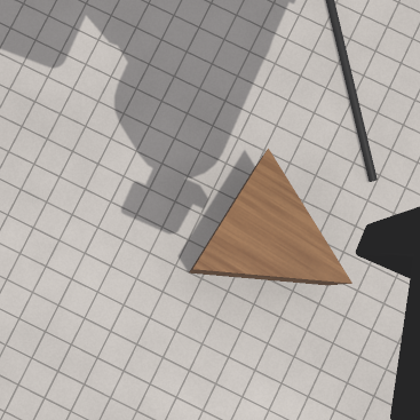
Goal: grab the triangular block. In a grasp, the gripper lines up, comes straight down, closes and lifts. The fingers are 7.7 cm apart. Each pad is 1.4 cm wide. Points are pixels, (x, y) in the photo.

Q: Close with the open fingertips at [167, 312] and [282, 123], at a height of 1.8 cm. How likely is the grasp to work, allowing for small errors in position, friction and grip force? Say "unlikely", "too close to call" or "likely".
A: likely
